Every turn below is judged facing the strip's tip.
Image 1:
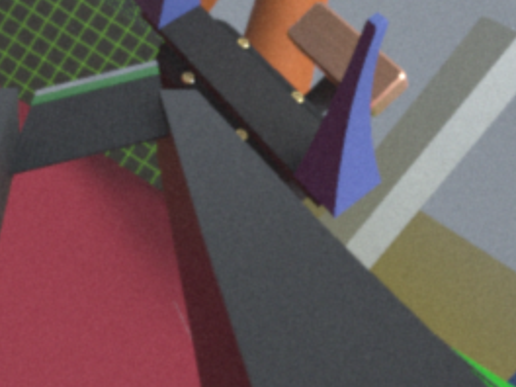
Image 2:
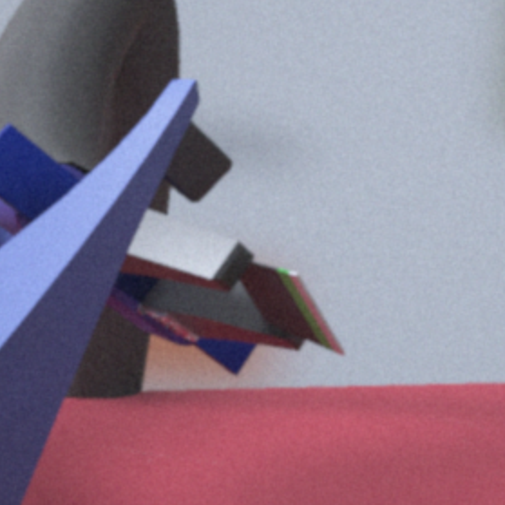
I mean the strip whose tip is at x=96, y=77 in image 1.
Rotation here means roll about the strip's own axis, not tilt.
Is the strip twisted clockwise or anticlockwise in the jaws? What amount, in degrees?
clockwise, 16 deg
